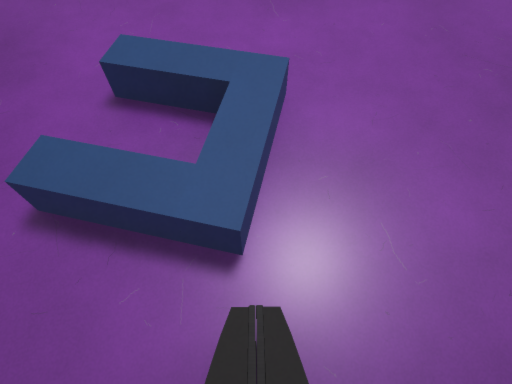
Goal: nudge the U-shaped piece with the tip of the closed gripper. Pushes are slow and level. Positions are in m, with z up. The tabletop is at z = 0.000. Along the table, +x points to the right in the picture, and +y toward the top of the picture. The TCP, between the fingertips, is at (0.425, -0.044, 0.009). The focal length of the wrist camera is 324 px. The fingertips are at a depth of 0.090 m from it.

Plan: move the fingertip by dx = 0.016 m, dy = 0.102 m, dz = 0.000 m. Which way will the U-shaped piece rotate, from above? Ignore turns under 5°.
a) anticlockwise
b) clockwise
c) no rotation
c
